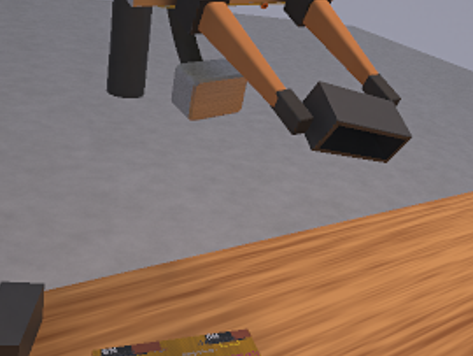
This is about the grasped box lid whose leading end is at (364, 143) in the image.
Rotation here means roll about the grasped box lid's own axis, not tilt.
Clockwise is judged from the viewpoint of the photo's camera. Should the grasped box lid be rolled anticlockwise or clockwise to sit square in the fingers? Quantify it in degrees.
Anticlockwise, 11.6°
